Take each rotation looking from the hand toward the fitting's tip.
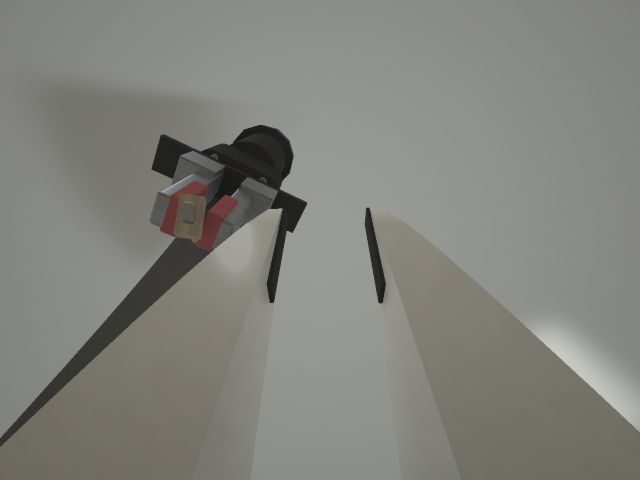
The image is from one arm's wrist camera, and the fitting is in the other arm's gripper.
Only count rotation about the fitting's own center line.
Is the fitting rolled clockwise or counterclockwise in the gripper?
Clockwise
